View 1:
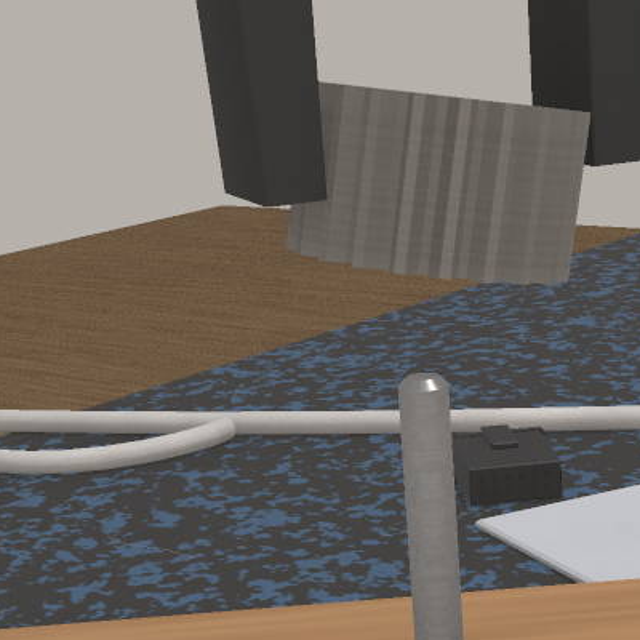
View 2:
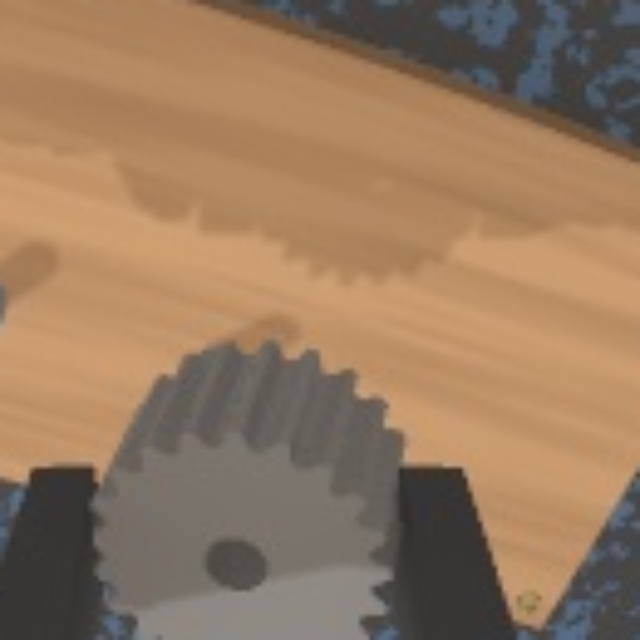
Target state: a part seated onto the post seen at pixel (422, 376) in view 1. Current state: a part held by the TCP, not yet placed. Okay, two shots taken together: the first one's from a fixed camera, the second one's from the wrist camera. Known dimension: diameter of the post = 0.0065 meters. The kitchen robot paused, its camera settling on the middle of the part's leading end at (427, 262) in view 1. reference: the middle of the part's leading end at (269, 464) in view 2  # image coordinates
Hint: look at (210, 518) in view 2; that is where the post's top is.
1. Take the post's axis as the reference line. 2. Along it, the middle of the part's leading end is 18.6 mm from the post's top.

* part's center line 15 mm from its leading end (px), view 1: (443, 129)
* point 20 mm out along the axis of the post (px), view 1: (412, 220)
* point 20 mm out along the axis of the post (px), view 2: (207, 616)
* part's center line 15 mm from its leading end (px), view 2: (242, 543)
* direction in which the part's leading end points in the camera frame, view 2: [0.20, -0.62, 0.76]
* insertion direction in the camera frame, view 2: [0.00, -0.62, 0.78]
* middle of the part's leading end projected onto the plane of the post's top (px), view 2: (267, 380)
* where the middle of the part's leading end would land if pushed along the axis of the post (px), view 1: (437, 421)

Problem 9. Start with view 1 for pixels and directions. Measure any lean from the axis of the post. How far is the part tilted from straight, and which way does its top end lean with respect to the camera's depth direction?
5 degrees, top end away from the camera

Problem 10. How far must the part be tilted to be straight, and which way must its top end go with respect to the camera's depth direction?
5 degrees, top end toward the camera

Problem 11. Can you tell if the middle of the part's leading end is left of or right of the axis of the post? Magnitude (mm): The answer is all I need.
right, 1.4 mm

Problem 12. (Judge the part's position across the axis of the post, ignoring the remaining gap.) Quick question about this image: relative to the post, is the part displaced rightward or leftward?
It's displaced rightward.

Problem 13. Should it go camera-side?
No.

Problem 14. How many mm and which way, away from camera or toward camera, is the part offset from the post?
22.3 mm toward the camera.

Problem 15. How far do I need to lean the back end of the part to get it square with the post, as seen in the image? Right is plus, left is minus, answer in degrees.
-10°

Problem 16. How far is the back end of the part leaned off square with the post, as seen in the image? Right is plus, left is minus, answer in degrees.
10°

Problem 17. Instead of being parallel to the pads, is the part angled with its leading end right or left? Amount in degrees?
left, 11°

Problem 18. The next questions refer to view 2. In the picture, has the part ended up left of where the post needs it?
No

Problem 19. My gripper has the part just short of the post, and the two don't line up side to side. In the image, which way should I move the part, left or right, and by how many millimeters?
Left, 7.0 mm
